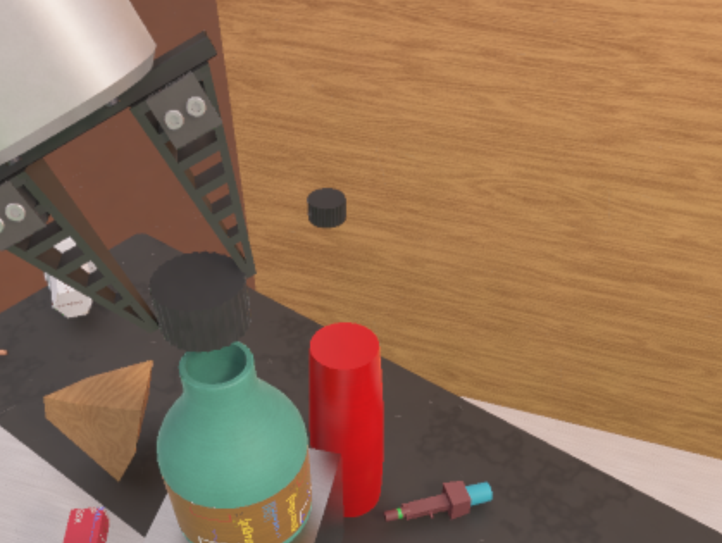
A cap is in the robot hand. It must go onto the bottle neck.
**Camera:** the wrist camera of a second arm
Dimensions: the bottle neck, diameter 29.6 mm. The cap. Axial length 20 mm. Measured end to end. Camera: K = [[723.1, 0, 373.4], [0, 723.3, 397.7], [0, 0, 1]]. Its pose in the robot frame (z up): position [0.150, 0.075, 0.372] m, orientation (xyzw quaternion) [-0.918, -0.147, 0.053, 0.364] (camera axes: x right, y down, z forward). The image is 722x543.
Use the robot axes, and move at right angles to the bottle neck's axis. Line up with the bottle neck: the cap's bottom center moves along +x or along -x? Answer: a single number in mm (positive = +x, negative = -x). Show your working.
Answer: Move right ≈ 0.6 mm, along [0.83, 0.56, 0.00]
Move to the far side ≈ -7.5 mm, along [-0.56, 0.83, 0.00]
x: 0.6 × 0.83 + -7.5 × -0.56 = 4.7 mm
Final answer: 4.7
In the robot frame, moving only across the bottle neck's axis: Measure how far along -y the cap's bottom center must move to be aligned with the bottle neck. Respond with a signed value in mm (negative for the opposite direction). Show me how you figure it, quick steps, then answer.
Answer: Move right ≈ 0.6 mm, along [0.83, 0.56, 0.00]
Move to the far side ≈ -7.5 mm, along [-0.56, 0.83, 0.00]
y: 0.6 × 0.56 + -7.5 × 0.83 = -5.9 mm
Final answer: 5.9
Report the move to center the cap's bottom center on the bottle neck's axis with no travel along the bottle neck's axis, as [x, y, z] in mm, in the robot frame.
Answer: [4.8, -5.8, 0.0]
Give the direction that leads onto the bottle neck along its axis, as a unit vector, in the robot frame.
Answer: [0.00, 0.00, -1.00]
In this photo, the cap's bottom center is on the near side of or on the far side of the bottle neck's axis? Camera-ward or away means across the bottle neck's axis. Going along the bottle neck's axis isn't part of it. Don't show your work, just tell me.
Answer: Far side
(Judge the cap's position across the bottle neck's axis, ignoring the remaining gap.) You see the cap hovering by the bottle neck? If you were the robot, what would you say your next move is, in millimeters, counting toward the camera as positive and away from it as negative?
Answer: +7.5 mm
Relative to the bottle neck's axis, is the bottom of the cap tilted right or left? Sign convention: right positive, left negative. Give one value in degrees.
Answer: 0
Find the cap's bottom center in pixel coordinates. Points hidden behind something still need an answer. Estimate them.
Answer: (205, 321)
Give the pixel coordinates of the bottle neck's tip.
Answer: (216, 362)
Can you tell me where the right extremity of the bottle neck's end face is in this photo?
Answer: (251, 355)
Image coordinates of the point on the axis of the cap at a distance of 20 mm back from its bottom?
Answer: (197, 280)
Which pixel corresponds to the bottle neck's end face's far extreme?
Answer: (211, 339)
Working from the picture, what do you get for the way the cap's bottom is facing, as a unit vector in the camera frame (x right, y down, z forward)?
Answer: [-0.02, 0.67, 0.74]
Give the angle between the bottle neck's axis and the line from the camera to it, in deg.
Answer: 47 degrees
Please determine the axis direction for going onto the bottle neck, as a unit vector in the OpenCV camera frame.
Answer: [-0.01, 0.68, 0.73]
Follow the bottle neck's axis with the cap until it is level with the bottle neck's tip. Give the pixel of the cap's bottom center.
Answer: (212, 350)
